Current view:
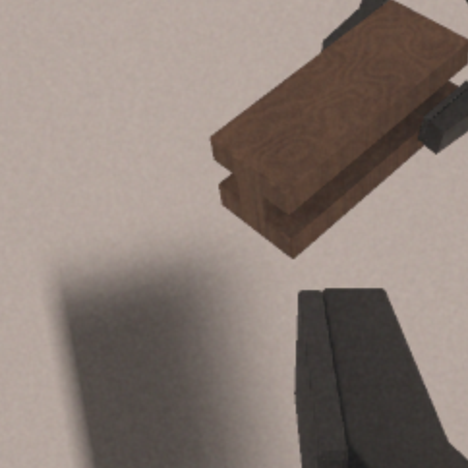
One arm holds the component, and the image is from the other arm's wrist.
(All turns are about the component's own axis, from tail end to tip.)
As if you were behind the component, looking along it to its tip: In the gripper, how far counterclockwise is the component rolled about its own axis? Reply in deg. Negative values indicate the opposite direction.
-10.3
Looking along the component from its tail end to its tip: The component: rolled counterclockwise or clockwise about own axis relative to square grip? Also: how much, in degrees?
10.3 degrees clockwise
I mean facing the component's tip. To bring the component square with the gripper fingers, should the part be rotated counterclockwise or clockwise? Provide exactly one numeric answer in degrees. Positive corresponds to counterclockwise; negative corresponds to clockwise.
-10.3
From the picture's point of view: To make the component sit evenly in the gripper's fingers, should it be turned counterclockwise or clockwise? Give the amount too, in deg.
10.3 degrees clockwise
